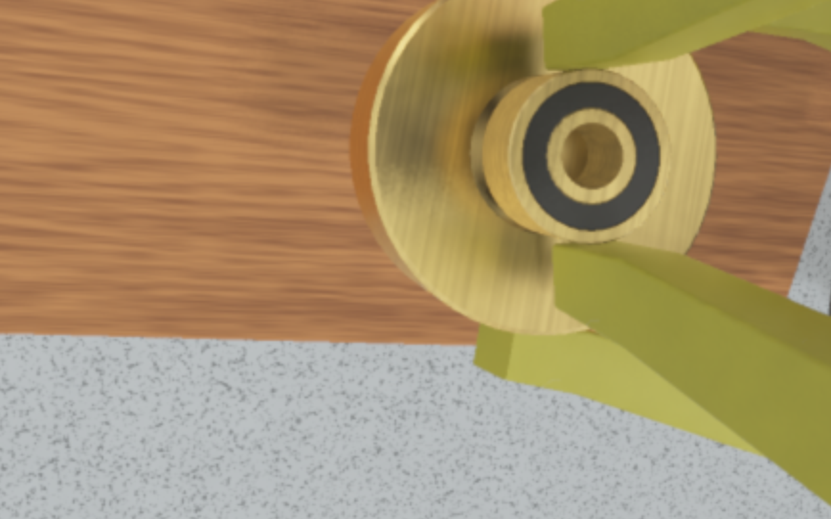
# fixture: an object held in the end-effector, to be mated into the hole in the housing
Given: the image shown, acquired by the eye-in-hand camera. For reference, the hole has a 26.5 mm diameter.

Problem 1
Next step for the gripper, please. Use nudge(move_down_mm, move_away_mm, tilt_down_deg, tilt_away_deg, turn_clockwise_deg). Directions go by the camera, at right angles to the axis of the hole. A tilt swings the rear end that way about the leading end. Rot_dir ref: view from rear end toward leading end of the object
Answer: nudge(0.1, 0.0, 0, 0, 0)
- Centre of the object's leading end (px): [559, 154]
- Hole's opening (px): [546, 154]
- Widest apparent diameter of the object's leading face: 162 px
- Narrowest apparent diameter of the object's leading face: 150 px
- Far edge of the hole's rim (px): [620, 157]
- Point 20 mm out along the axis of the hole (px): [599, 156]
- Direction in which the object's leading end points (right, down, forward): [-0.22, 0.03, 0.97]
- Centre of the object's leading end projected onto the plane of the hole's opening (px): [547, 153]
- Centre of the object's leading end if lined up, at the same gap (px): [559, 154]
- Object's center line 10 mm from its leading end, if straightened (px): [585, 155]
